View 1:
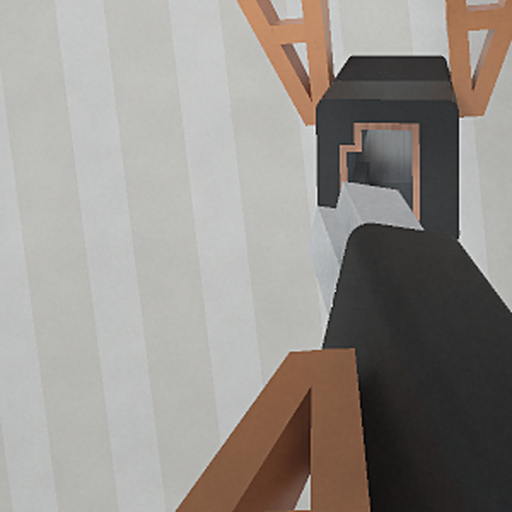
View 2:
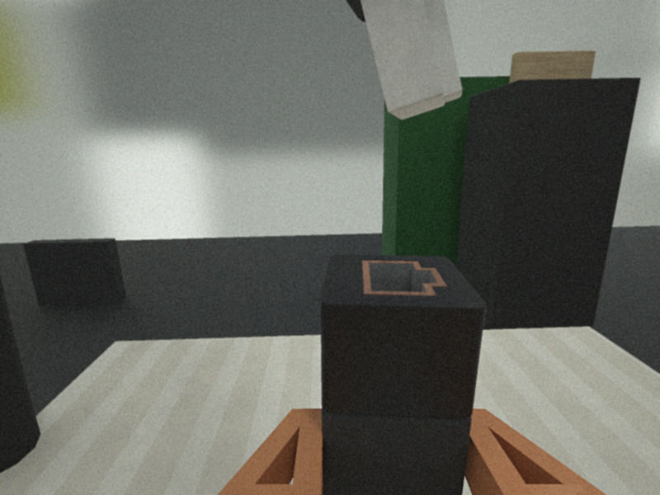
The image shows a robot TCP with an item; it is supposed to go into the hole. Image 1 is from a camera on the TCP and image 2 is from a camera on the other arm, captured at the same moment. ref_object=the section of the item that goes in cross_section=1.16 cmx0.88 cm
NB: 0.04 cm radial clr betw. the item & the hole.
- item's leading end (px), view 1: (358, 232)
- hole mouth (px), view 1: (387, 171)
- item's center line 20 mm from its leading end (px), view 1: (403, 331)
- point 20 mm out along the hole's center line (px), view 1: (379, 220)
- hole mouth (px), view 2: (394, 276)
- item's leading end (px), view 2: (419, 109)
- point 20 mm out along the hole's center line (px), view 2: (401, 137)
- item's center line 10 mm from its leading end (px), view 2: (401, 30)
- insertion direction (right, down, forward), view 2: [0.00, 0.96, 0.27]
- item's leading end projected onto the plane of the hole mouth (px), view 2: (409, 275)
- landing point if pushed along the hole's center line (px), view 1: (371, 172)

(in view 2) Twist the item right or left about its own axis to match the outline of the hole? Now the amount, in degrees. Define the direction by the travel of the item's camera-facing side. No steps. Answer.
14° right

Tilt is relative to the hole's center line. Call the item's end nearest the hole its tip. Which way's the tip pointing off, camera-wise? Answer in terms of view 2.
Toward the camera.

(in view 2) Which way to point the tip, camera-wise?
Away from the camera.
